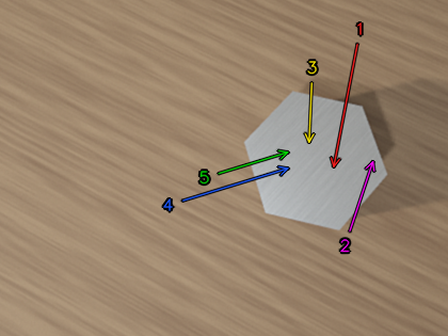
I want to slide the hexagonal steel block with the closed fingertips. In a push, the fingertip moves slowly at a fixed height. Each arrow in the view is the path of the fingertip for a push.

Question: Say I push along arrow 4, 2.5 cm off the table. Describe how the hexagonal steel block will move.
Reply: It slides along with almost no turn.
